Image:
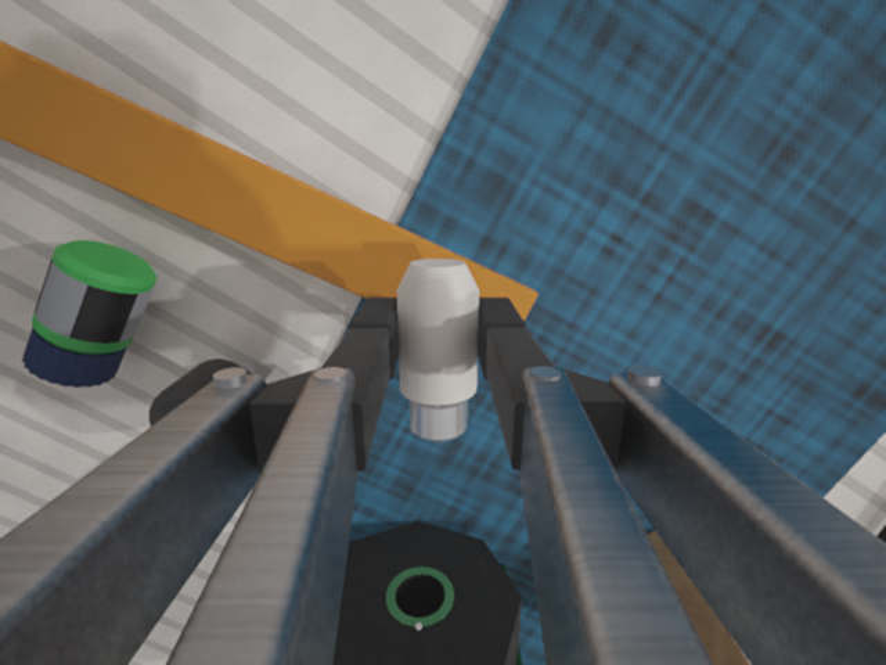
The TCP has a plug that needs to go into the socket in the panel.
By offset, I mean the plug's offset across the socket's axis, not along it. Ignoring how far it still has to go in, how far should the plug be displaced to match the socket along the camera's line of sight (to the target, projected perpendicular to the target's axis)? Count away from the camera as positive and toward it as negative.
+1.6 mm
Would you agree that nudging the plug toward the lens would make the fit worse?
Yes
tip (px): (438, 431)
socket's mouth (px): (420, 594)
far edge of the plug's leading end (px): (437, 421)
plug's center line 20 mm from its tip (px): (438, 367)
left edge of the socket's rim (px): (394, 595)
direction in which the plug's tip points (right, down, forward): [0.00, 0.95, 0.31]
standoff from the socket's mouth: 62.3 mm
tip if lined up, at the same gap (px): (416, 429)
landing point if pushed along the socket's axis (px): (439, 598)
